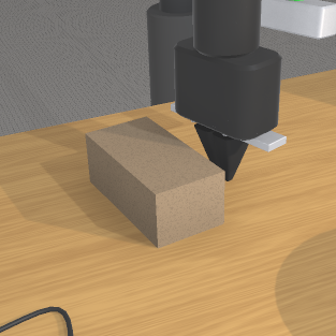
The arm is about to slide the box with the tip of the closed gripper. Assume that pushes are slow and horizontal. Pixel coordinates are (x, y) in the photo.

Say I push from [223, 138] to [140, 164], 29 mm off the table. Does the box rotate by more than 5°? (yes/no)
yes
